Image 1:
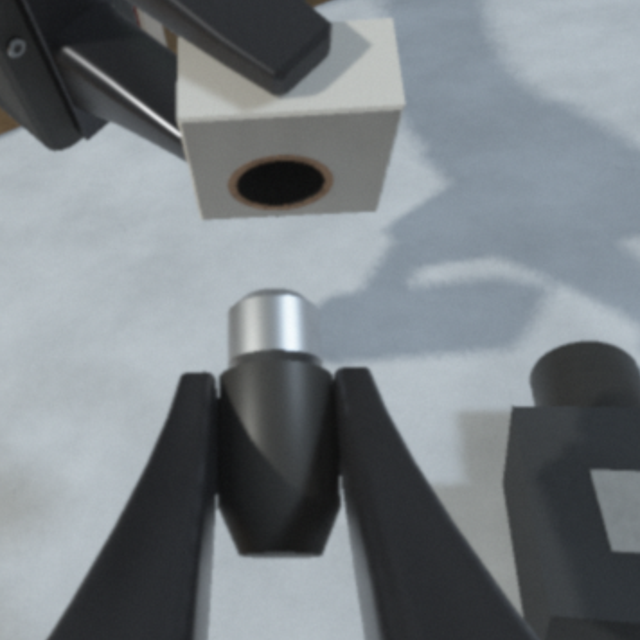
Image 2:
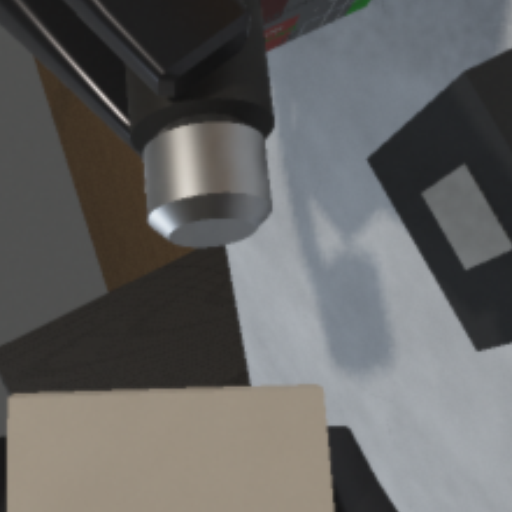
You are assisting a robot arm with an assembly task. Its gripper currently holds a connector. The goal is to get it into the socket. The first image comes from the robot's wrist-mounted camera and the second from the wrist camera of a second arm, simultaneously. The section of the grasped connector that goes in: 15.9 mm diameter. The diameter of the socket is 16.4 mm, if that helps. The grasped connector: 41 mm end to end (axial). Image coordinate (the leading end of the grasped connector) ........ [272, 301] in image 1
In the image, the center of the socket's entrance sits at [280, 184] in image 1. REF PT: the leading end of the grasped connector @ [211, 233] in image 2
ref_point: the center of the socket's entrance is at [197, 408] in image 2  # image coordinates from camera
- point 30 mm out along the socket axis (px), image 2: [187, 183]
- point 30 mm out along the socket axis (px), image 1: [288, 340]
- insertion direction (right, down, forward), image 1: [-0.01, -0.92, 0.40]

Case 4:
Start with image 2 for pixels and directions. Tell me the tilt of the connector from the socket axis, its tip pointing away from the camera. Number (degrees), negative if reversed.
1
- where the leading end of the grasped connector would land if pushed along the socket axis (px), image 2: [220, 405]

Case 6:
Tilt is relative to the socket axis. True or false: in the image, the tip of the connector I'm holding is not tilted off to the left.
True

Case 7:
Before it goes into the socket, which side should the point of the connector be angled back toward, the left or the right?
It should be angled back toward the left.
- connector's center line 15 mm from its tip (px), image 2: [201, 126]

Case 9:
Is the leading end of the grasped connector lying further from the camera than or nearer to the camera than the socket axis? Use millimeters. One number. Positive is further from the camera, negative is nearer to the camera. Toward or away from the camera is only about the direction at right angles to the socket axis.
-2.2

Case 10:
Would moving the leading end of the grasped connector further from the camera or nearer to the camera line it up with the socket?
further
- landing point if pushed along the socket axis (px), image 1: [268, 192]
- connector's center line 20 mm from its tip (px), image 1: [276, 414]

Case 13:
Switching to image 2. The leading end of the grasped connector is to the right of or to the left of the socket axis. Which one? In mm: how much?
2.8 mm right
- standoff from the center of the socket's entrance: 22.0 mm
